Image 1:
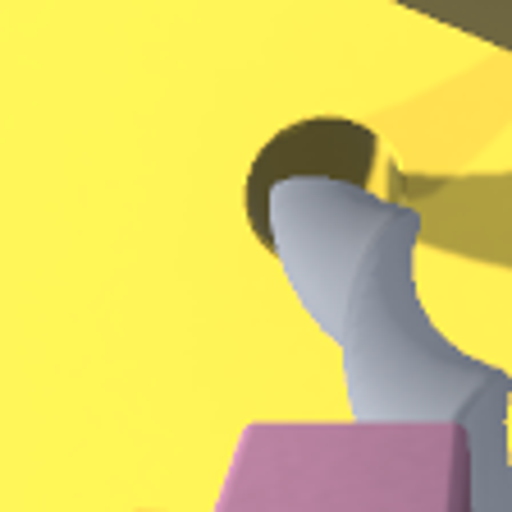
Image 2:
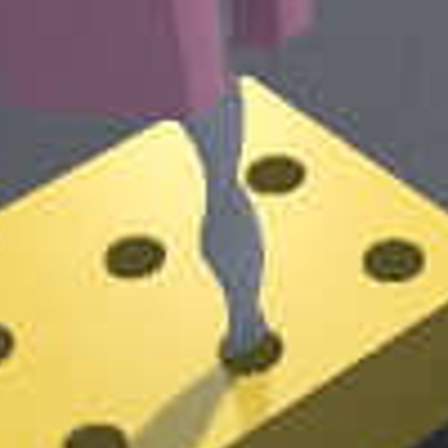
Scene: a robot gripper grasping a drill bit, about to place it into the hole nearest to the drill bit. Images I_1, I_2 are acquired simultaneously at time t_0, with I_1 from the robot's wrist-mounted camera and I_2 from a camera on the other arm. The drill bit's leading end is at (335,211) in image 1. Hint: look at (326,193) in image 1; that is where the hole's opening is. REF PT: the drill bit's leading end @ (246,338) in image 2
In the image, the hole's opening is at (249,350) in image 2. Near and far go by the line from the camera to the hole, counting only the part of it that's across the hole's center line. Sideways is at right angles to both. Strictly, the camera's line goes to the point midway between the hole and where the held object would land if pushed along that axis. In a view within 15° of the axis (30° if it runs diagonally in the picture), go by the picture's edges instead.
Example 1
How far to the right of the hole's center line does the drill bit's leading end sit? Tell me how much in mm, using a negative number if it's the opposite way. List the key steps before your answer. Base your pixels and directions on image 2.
Leading end at (246,338), hole at (249,350)
Gap along the axis ≈ 1.7 mm
Pushed straight in, it lands at (247,350)
Its miss has a component of 1.9 px left
Scale that way ≈ 9.49 px/mm
Offset = 1.9 / 9.49 = 0.2 mm
Answer: -0.2

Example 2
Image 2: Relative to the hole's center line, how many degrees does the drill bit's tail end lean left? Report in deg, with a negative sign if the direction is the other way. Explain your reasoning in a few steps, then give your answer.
Leading end at (246,338)
20 mm back along its center line: (220,180)
If it were straight, that would be at (225,179)
The difference has a component of 4.6 px left
At about 10.62 px/mm, that's 4.6 / 10.62 = 0.4 mm
Its tail end leans asin(0.4 / 20) = 1° that way, so its leading end points right
Answer: 1
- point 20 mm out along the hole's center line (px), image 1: (422,383)
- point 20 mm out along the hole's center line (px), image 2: (229,194)
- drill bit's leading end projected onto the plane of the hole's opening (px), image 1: (328,197)

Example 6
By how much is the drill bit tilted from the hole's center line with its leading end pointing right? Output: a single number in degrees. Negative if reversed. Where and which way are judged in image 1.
0
